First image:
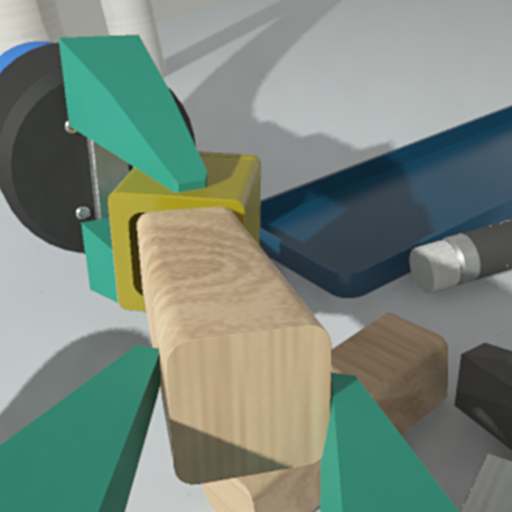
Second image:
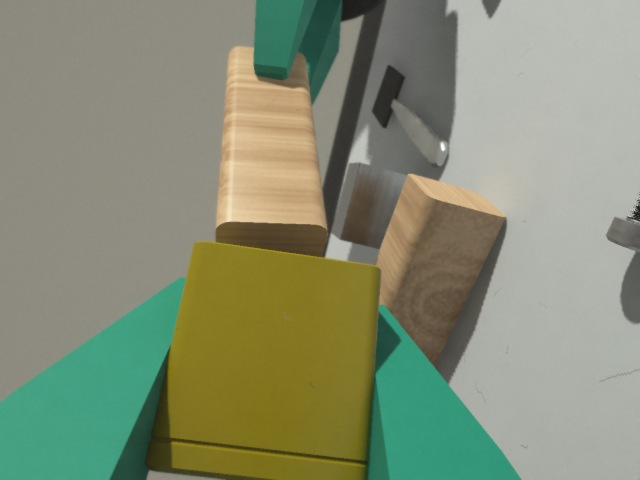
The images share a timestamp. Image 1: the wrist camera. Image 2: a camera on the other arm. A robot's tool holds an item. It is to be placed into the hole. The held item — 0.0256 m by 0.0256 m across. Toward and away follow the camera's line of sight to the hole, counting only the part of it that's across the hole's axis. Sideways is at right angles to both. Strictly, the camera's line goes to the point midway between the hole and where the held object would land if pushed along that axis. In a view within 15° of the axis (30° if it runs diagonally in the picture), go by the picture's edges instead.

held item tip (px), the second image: x=269, y=258
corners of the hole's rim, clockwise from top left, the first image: x=126, y=210, x=225, y=217, x=226, y=303, x=134, y=296
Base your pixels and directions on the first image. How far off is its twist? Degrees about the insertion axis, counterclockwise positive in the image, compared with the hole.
+2
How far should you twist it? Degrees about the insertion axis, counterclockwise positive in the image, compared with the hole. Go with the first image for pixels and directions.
-2
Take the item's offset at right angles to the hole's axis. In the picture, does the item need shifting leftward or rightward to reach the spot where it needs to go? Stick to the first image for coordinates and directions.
It needs shifting leftward.
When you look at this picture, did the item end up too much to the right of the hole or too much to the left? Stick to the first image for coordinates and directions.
right
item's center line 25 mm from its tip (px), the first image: x=202, y=288
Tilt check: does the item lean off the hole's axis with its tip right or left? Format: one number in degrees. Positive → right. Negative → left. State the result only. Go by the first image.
-14
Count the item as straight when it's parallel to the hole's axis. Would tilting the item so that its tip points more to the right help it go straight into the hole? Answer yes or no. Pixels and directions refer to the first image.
yes
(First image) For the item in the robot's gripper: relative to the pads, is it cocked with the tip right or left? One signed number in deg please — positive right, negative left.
-16
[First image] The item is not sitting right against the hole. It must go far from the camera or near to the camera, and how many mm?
Far from the camera, by 5.9 mm.
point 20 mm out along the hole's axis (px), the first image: x=160, y=295
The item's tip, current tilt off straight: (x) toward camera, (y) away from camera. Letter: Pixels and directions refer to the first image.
y
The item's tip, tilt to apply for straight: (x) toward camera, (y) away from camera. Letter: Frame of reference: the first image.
x
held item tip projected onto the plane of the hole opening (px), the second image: x=266, y=281
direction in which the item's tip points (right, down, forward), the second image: [0.08, 0.76, -0.64]
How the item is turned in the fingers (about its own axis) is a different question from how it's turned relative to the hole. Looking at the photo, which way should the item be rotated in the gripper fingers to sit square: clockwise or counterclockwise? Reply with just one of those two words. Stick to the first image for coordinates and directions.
clockwise
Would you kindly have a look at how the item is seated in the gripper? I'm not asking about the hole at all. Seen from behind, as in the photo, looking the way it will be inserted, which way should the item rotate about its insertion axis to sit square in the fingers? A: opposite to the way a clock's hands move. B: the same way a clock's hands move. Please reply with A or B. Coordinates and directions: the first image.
B
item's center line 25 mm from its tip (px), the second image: x=268, y=187
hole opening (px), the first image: x=178, y=258
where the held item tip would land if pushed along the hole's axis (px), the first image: x=193, y=246
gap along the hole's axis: 0.0058 m
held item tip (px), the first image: x=188, y=255
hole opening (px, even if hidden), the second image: x=285, y=279
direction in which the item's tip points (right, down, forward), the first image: [-0.26, -0.33, 0.91]
